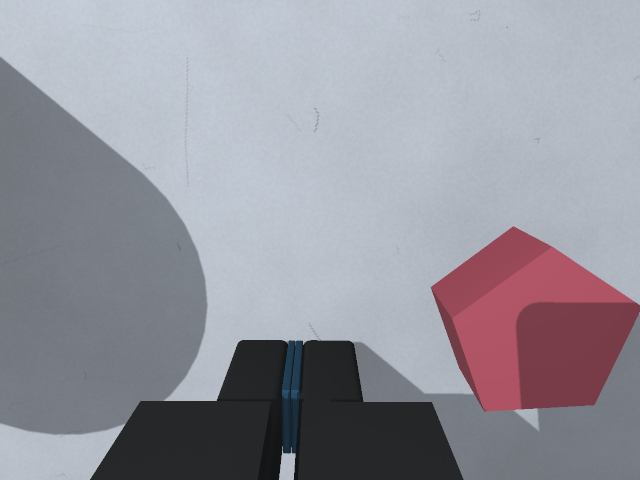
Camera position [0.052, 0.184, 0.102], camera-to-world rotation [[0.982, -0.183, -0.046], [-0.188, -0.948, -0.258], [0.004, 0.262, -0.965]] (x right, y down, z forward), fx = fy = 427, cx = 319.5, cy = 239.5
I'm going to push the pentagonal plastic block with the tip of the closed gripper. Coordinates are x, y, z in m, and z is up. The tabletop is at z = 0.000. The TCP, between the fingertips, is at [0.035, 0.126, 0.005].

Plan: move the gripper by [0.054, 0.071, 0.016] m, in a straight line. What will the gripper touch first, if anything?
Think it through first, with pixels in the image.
Path of the gripper's tip: [296, 366] to [512, 7]
Height above the table: 0.005 m to 0.021 m
Nothing is in the way.
Answer: Nothing

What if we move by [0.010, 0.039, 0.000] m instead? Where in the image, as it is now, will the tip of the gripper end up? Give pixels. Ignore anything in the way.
[302, 215]
